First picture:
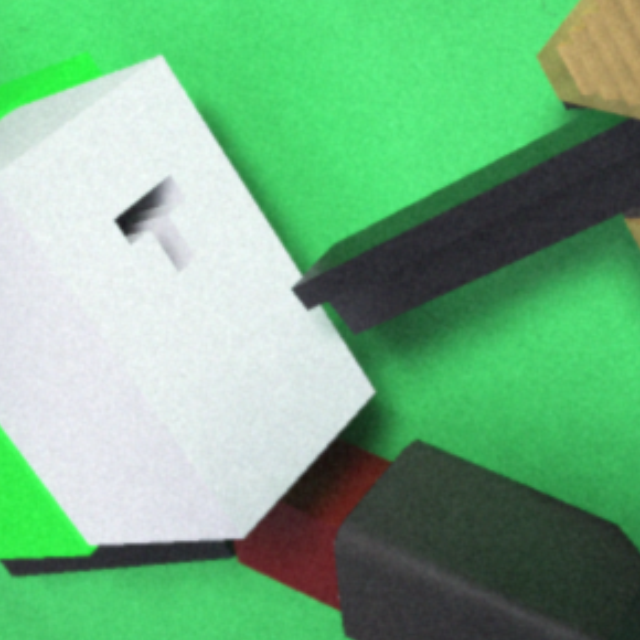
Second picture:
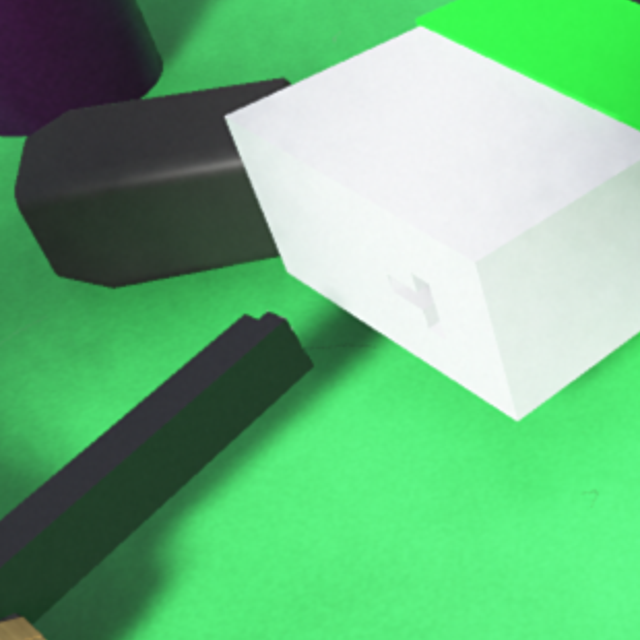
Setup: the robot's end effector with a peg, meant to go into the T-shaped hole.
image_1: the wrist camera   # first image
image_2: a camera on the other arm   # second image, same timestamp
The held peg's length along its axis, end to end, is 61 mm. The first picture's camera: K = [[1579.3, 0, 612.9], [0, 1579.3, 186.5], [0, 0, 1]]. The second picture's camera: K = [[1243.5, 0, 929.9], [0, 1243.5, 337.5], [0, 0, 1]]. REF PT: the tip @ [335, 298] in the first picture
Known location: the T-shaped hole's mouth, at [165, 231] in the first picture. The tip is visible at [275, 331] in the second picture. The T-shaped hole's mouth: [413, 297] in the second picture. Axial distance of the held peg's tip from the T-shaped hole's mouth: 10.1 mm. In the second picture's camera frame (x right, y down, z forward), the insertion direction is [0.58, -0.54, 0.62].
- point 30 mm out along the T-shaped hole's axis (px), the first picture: [366, 181]
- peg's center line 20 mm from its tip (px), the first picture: [469, 233]
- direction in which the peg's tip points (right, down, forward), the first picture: [-0.73, 0.35, 0.59]
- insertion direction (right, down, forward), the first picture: [-0.77, 0.16, 0.62]
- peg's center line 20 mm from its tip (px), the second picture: [132, 455]
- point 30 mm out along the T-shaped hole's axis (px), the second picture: [159, 454]
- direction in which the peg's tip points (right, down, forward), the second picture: [0.44, -0.67, 0.60]
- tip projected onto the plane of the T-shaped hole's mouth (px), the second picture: [350, 286]
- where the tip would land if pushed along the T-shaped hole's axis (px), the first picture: [272, 309]
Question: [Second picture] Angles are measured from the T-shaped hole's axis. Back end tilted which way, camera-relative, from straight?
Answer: Toward the camera.
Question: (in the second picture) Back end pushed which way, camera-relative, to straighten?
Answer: Away from the camera.
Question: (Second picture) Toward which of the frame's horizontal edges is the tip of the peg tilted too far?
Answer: Toward the top edge
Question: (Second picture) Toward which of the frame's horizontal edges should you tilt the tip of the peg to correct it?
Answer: Toward the bottom edge
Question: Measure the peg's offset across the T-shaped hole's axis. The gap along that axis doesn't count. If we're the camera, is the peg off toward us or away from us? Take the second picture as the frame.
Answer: away from us
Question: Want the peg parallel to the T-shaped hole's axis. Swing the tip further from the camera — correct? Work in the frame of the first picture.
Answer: yes
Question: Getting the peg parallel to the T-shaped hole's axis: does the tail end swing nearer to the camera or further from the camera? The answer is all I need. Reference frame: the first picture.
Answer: nearer
